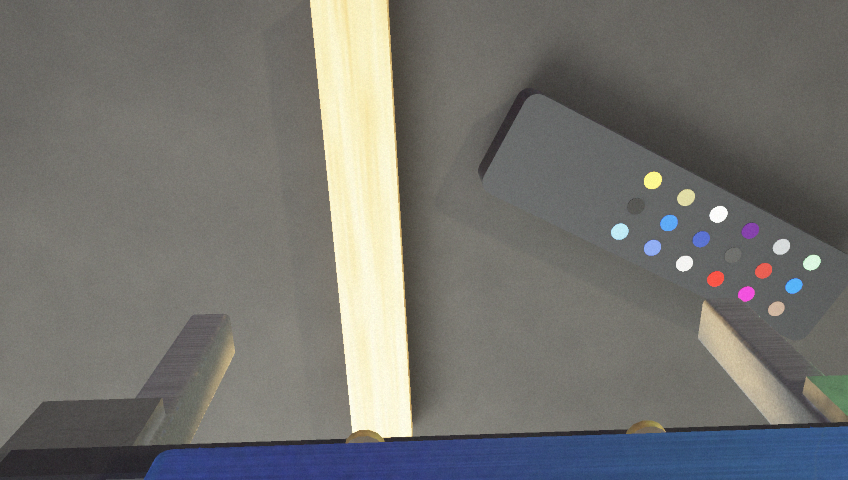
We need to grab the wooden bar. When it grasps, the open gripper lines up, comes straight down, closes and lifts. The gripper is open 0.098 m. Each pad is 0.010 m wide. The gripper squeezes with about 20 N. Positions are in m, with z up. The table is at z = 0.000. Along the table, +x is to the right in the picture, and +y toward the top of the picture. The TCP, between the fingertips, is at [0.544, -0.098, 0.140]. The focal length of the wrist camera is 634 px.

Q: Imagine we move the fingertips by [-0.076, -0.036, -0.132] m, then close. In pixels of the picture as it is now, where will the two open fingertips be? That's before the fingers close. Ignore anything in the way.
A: [142, 256] and [374, 249]

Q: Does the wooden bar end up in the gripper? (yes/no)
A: no

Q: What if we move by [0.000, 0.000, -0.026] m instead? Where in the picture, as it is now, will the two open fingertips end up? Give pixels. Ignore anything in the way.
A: [260, 281] and [654, 269]

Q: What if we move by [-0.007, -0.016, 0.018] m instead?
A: [182, 452] and [688, 434]
